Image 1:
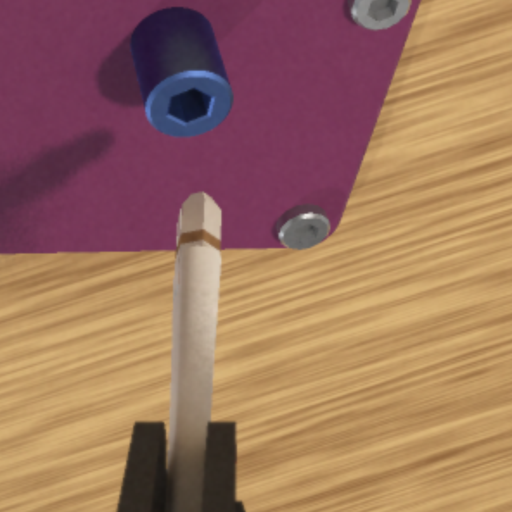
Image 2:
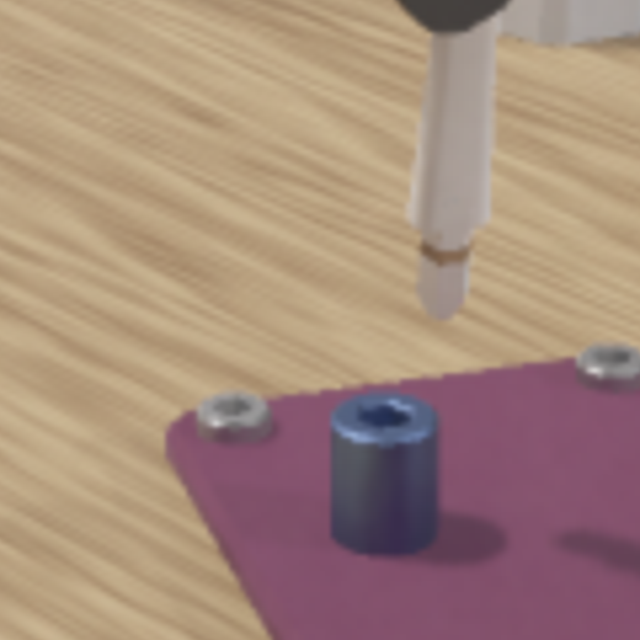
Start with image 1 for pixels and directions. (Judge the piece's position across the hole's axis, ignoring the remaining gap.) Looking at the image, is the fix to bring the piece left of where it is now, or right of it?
The fix is to bring it right.

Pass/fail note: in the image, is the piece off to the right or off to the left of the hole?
Off to the left

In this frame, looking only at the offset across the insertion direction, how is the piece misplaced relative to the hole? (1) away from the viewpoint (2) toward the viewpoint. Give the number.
1

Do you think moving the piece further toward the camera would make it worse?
No

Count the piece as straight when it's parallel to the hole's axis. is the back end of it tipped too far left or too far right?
left

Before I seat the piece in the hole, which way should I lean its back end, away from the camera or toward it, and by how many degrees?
Away from the camera, by 6 degrees.
